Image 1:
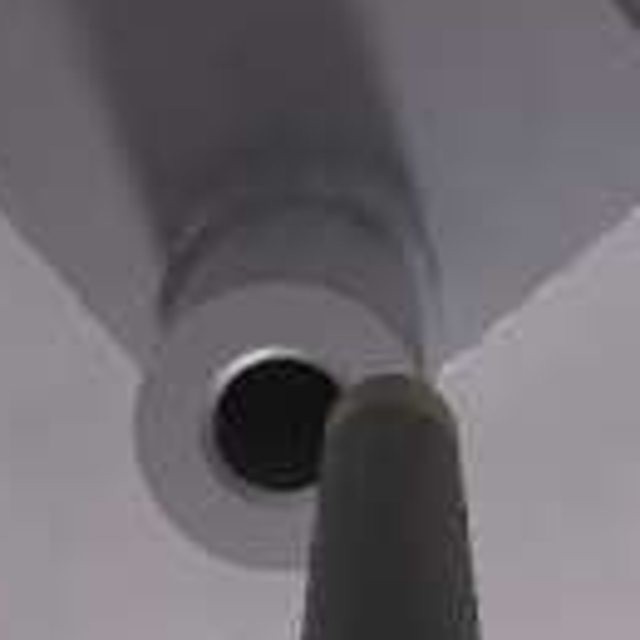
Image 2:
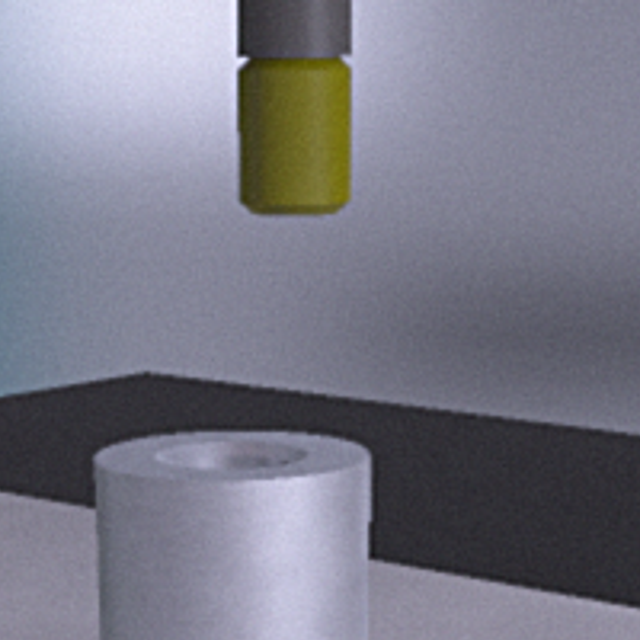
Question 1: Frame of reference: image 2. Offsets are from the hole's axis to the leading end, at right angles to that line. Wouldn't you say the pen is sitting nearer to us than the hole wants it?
No
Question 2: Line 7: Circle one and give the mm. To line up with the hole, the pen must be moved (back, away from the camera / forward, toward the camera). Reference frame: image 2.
Forward, toward the camera, 7.5 mm
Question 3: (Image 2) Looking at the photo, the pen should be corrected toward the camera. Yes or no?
Yes
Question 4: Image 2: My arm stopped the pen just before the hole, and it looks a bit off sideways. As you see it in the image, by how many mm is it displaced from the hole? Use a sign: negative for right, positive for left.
-5.6 mm
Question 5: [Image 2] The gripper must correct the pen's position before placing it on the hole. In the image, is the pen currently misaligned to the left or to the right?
To the right
